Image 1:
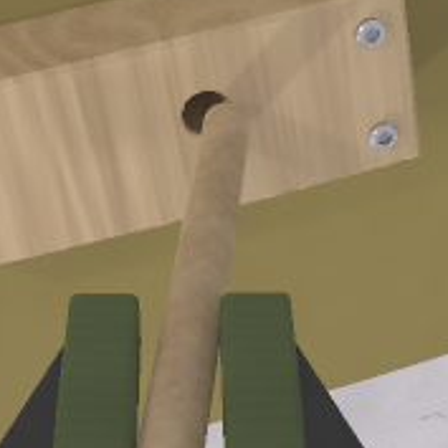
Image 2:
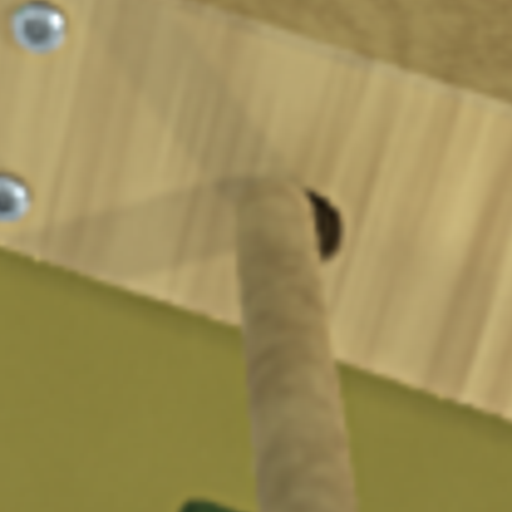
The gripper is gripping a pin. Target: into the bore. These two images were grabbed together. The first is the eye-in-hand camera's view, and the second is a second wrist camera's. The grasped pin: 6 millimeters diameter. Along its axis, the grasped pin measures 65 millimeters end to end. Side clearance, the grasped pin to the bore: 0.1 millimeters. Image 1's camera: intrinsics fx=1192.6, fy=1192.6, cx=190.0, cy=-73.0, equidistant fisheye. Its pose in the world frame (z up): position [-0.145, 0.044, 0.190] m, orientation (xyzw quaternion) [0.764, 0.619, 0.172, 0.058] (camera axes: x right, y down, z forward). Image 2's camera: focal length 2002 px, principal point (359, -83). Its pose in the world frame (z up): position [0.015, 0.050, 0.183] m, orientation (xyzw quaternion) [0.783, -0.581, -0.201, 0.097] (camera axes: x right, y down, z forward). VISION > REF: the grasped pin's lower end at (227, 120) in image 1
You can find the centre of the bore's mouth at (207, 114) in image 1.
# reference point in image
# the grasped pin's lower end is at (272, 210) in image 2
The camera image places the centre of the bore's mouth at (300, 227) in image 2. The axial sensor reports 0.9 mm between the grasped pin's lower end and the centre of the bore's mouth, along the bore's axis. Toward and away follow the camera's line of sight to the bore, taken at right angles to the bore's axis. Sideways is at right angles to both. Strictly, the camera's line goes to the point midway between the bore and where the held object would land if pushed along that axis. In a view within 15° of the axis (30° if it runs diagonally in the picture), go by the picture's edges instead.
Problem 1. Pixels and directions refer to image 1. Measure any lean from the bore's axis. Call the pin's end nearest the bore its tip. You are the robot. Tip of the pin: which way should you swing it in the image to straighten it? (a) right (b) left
b
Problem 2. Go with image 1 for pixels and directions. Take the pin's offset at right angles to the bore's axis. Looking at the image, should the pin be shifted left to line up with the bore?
Yes
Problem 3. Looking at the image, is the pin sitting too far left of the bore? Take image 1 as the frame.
No
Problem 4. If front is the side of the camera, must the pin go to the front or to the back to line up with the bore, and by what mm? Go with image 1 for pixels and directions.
To the front, 1.7 mm.
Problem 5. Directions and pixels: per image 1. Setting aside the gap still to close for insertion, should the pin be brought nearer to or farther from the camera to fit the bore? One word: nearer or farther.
nearer
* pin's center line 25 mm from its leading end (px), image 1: (207, 236)
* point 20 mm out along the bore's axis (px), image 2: (232, 384)
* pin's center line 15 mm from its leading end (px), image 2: (286, 336)
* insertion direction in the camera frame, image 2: [0.20, -0.39, 0.90]
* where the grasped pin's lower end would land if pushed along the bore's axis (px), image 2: (274, 204)
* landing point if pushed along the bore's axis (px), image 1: (226, 117)
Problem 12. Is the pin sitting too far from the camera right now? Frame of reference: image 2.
No
